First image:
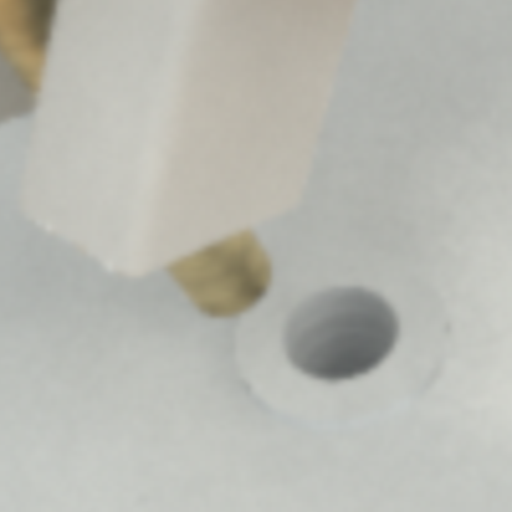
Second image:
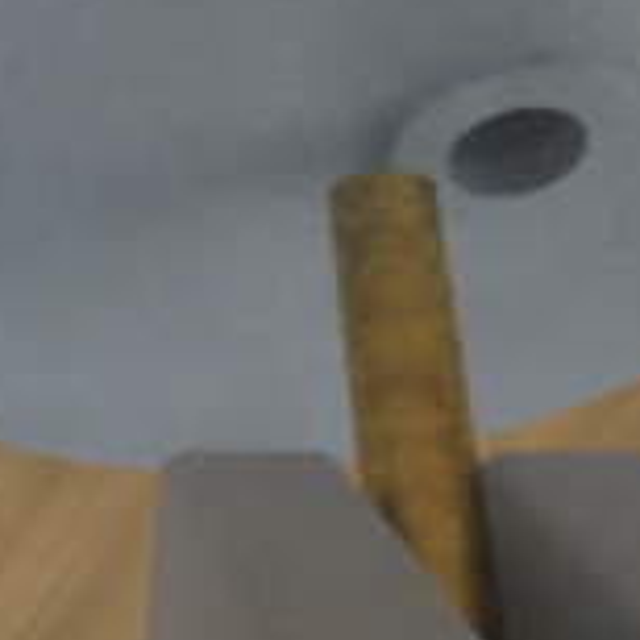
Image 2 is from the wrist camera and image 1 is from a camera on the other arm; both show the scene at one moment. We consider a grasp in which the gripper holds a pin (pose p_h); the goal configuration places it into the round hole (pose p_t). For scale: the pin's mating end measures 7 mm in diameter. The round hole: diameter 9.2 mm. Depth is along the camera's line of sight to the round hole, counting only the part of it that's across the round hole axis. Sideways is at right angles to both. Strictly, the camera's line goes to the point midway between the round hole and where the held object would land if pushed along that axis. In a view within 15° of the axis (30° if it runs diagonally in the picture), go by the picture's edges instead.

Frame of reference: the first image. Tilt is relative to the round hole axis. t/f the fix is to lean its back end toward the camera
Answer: false
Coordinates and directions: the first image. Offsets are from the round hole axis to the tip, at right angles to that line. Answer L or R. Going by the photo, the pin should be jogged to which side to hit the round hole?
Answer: R
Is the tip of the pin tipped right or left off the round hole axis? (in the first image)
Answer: Right
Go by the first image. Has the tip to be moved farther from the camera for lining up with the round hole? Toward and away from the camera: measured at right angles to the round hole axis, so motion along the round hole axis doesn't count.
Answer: No
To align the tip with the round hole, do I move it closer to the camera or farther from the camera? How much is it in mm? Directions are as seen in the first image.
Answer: Closer, 6 mm
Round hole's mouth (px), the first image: (340, 332)
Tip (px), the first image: (230, 279)
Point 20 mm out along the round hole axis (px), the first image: (302, 168)
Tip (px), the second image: (381, 196)
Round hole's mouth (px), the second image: (516, 153)
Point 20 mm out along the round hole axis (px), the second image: (616, 397)
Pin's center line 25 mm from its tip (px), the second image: (428, 552)
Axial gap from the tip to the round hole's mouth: 3 mm
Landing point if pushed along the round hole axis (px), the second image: (372, 167)
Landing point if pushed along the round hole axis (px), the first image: (236, 298)
